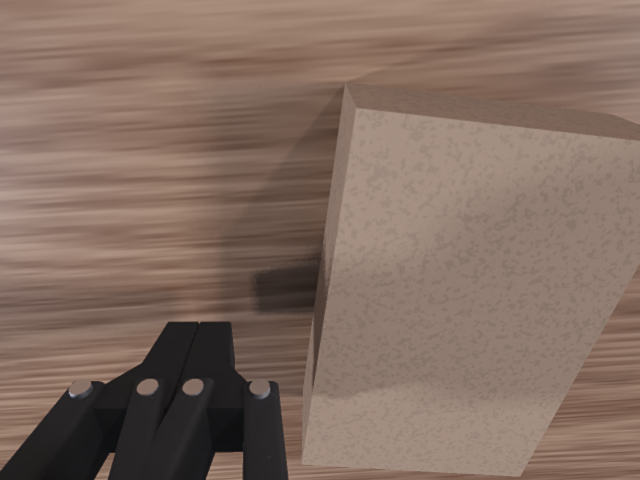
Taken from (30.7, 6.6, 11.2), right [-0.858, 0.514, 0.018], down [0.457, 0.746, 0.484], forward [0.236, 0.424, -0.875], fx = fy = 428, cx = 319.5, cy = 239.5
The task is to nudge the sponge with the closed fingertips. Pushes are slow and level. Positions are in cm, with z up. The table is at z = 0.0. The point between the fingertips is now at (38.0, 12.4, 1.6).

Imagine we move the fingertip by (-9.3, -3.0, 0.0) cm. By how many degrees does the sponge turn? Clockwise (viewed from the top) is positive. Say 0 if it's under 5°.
24

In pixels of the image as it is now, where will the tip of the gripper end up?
(460, 74)
